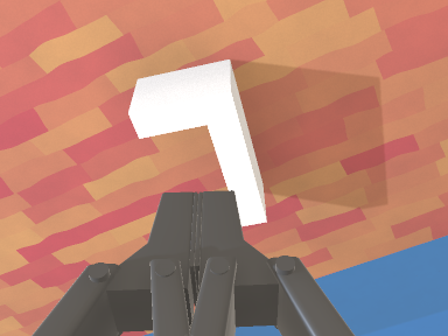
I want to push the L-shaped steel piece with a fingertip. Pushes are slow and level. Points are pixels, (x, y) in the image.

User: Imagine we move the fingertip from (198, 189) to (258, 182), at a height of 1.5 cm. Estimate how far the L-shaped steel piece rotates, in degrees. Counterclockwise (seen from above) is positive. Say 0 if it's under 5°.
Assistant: 29
